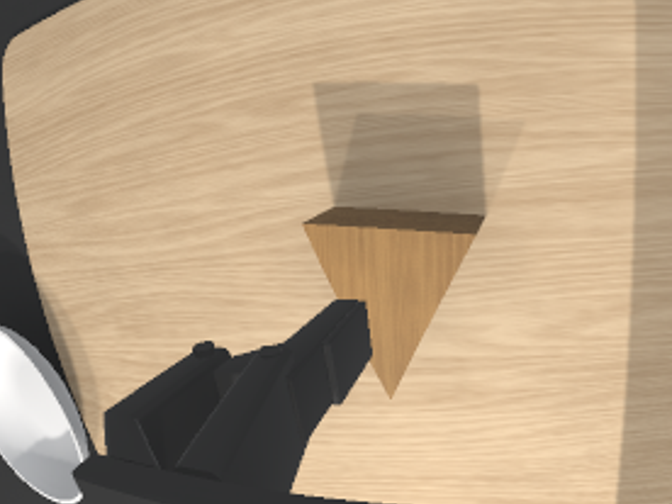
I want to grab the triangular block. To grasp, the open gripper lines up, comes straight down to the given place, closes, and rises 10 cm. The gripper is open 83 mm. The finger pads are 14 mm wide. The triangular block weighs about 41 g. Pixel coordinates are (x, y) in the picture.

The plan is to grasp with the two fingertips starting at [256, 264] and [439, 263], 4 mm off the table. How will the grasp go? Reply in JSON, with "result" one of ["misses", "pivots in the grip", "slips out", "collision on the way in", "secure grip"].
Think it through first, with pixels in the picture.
Way in: a finger hits the triangular block at [427, 267].
Answer: {"result": "collision on the way in"}
